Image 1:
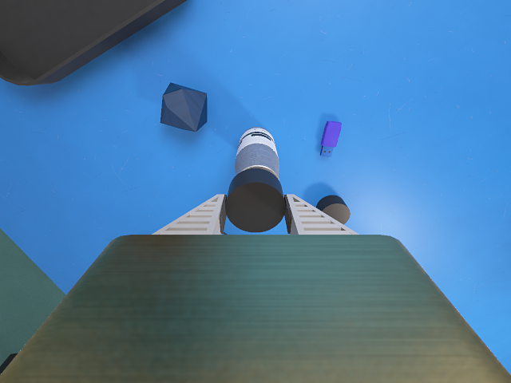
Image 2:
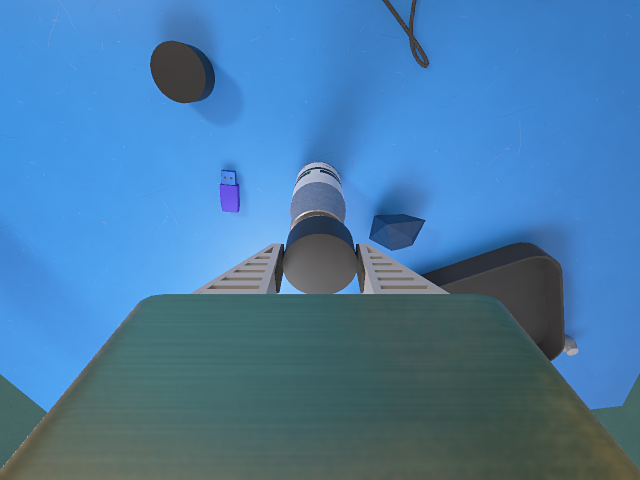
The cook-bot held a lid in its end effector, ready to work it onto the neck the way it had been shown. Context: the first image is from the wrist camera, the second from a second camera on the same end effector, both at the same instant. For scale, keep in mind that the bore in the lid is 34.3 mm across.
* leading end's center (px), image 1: (255, 192)
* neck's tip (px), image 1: (257, 186)
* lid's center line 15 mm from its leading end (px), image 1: (255, 204)
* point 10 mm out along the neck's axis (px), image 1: (257, 193)
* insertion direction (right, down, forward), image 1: [0.00, -0.49, 0.87]
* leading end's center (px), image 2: (320, 245)
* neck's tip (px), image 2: (317, 236)
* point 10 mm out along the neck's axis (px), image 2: (317, 245)
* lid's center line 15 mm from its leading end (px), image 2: (320, 260)
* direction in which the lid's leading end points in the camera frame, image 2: [0.00, -0.49, 0.87]
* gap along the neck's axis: 10 mm
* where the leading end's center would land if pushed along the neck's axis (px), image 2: (320, 237)
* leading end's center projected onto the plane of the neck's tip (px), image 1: (255, 186)
